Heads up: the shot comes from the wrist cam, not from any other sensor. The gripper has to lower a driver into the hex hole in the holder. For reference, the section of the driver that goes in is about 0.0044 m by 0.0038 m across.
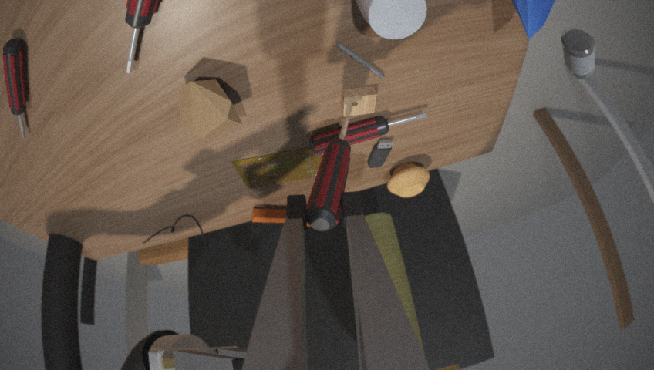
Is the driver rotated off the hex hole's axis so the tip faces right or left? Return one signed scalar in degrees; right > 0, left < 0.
13
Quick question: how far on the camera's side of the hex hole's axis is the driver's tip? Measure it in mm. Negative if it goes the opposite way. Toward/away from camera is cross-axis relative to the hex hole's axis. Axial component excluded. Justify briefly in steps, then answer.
Tip at (346, 121), hex hole at (355, 104)
Gap along the axis ≈ 3.1 mm
Pushed straight in, it lands at (345, 118)
Its miss has a component of 11.1 px away from the camera
Scale that way ≈ 0.88 px/mm
Offset = 11.1 / 0.88 = 12.6 mm
Answer: -12.6
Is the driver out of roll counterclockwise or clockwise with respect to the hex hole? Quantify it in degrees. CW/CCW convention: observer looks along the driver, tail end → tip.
Can't tell exactly from this view: somewhere between 35° clockwise and 22° counterclockwise. I'd look again from closer, or from another side.
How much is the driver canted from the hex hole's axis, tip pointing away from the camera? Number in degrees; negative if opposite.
23
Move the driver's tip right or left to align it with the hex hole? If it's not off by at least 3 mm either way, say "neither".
Right
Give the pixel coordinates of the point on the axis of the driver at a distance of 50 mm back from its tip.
(336, 158)
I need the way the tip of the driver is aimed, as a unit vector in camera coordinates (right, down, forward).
[0.18, -0.66, 0.73]
